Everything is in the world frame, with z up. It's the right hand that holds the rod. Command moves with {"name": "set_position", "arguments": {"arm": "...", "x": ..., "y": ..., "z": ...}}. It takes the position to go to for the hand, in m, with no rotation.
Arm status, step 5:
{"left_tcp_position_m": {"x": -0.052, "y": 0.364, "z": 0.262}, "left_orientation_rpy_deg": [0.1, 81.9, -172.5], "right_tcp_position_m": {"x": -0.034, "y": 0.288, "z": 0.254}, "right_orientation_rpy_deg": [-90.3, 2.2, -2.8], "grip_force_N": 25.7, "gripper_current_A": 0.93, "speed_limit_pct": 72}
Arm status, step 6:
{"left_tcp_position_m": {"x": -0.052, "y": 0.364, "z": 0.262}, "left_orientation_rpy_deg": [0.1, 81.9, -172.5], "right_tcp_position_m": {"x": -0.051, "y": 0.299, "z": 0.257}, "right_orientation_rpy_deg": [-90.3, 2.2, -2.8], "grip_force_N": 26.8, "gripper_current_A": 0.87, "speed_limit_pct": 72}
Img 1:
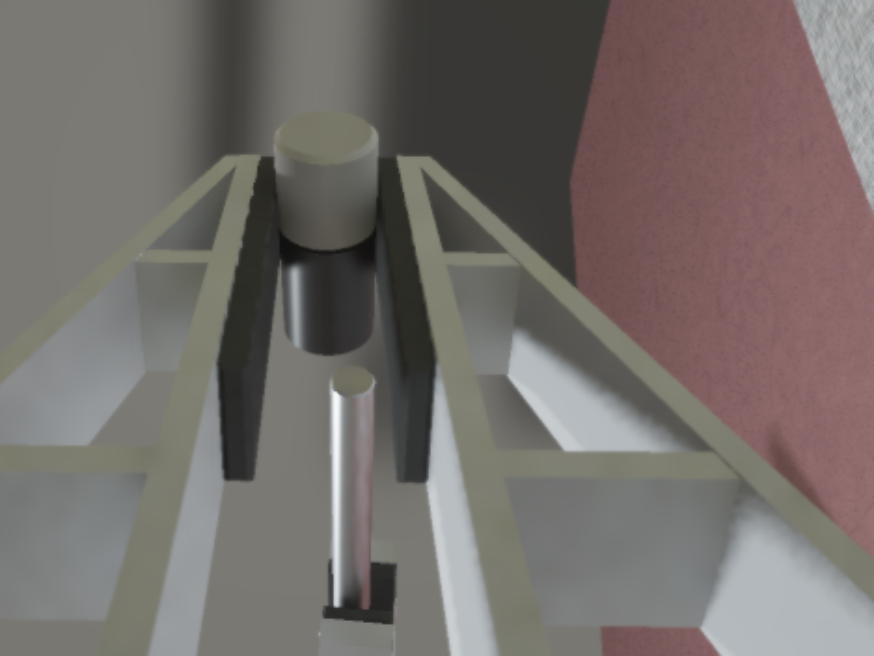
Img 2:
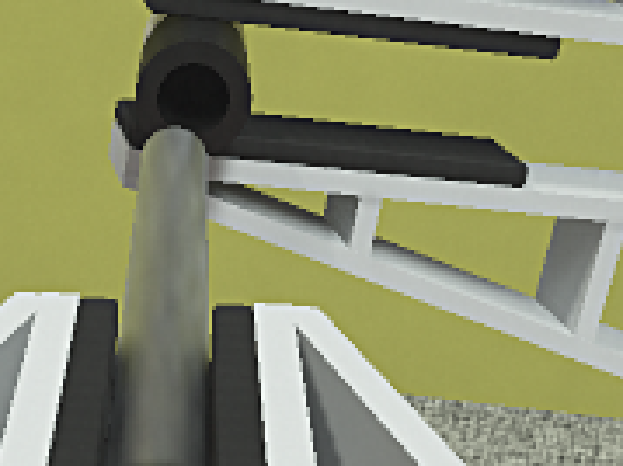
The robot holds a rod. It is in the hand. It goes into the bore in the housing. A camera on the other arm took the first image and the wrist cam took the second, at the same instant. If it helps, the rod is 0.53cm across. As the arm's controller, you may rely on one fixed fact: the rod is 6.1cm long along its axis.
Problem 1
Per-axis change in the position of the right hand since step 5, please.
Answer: {"x": -0.017, "y": 0.011, "z": 0.003}
